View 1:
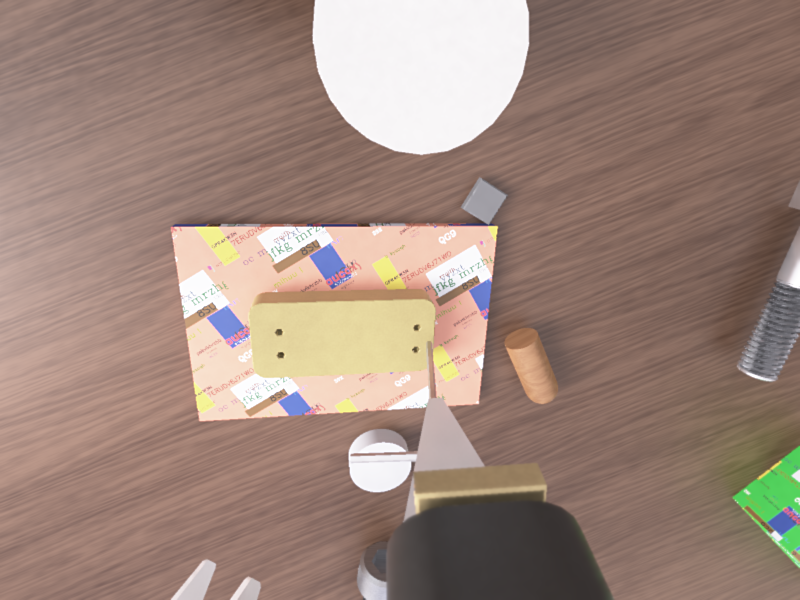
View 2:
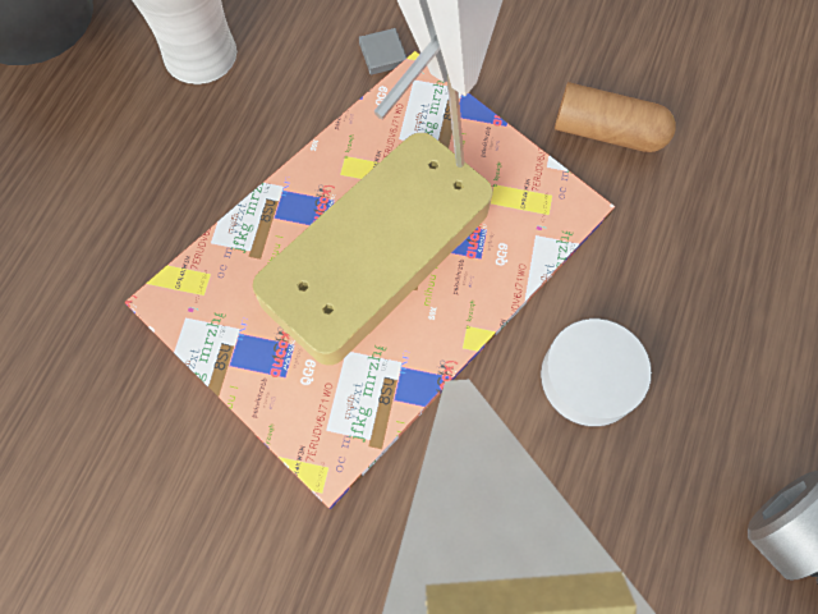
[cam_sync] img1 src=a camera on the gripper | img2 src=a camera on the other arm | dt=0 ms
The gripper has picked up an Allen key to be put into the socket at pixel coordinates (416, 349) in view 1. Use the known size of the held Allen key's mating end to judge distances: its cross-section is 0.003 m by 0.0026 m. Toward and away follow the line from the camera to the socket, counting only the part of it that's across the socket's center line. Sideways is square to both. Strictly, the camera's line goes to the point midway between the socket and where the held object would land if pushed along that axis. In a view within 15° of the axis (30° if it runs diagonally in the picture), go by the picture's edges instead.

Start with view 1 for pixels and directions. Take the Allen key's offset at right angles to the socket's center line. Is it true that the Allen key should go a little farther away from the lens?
Yes
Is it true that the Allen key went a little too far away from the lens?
No
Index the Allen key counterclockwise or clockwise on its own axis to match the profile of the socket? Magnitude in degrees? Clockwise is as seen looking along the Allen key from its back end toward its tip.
Unclear from this view: somewhere between 34.0 degrees clockwise and 3.0 degrees counterclockwise. A closer look or another angle would help.
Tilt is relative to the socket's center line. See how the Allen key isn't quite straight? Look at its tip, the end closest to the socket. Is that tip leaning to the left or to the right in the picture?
Right
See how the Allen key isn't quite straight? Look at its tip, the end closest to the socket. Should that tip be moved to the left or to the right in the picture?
Left
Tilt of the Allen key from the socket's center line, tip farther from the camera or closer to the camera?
farther
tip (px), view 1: (428, 343)
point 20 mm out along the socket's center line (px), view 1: (424, 371)
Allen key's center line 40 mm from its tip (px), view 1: (432, 390)
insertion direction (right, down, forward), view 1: [-0.15, -0.37, 0.92]
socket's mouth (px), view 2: (458, 184)
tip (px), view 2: (460, 164)
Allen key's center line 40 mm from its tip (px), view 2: (454, 106)
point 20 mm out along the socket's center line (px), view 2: (463, 153)
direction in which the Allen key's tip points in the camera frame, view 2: [0.11, 0.23, 0.97]
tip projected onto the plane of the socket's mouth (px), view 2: (459, 167)
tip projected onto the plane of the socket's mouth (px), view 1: (428, 341)
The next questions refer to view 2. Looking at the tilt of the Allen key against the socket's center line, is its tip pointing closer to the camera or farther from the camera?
farther
